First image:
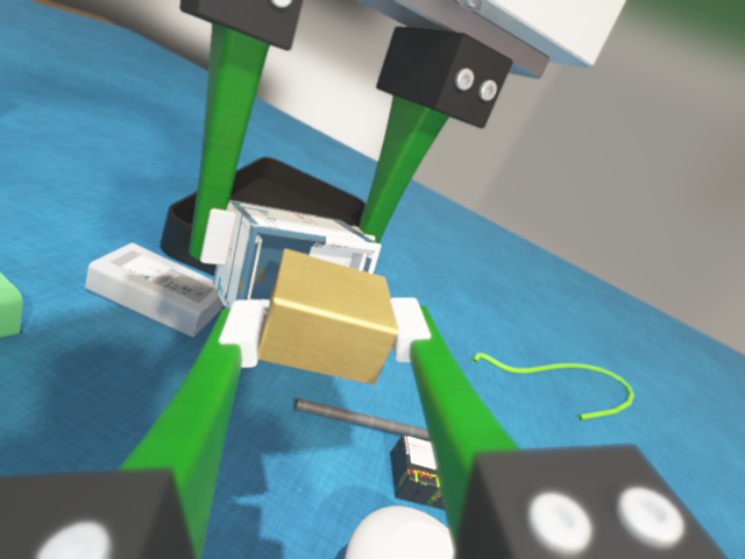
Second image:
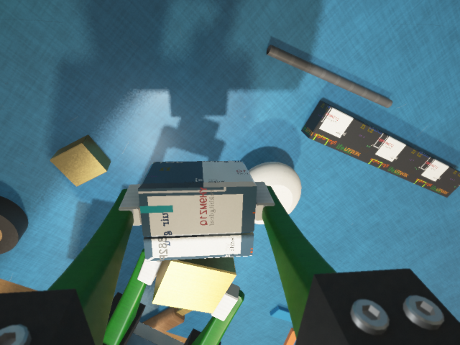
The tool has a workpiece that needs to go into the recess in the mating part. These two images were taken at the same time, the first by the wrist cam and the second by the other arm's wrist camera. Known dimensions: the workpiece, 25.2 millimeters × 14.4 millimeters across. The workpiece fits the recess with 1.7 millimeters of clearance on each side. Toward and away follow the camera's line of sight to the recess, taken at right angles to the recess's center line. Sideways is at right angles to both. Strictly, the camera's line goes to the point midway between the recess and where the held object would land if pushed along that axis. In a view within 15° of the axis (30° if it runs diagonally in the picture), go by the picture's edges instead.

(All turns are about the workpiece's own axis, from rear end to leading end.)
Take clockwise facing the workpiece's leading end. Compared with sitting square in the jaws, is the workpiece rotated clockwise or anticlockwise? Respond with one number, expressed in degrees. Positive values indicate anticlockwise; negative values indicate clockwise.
18
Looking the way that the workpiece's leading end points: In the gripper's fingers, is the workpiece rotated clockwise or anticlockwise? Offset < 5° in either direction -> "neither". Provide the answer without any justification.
clockwise
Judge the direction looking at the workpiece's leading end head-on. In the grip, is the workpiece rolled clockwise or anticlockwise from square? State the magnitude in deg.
18° anticlockwise
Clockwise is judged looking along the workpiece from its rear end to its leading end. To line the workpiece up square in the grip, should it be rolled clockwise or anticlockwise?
anticlockwise
